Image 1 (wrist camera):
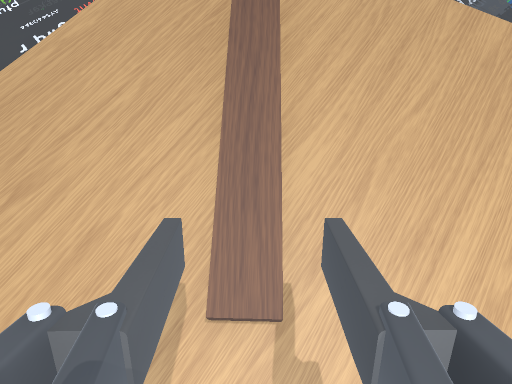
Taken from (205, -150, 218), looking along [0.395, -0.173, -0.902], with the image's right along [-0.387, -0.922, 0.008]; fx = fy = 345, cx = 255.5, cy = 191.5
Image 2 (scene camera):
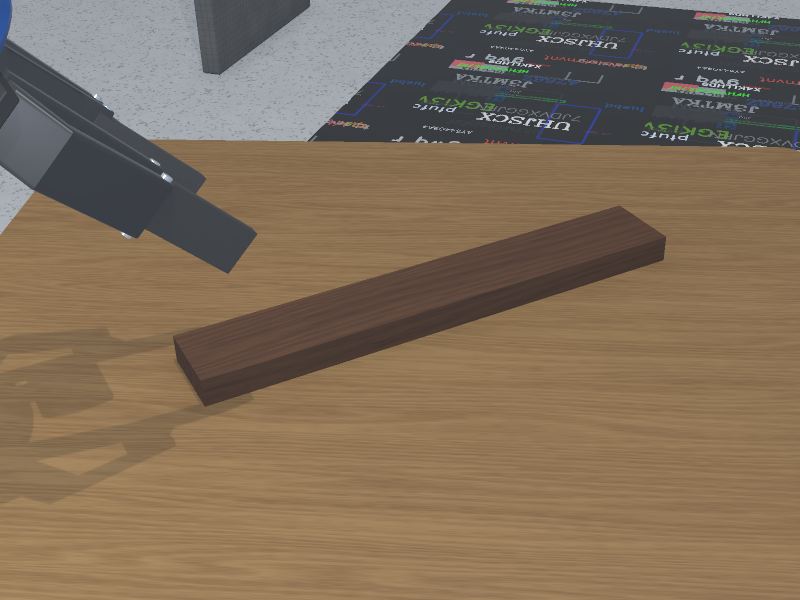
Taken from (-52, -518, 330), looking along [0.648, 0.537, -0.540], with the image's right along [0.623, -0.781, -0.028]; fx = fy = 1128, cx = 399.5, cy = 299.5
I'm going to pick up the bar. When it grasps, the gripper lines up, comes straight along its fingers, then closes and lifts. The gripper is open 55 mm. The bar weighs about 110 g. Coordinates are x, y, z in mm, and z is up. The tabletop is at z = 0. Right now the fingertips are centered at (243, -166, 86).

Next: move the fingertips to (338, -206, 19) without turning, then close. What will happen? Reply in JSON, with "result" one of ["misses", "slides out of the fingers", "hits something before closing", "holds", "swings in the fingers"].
{"result": "holds"}

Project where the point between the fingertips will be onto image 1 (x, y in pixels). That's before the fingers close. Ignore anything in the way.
(253, 129)
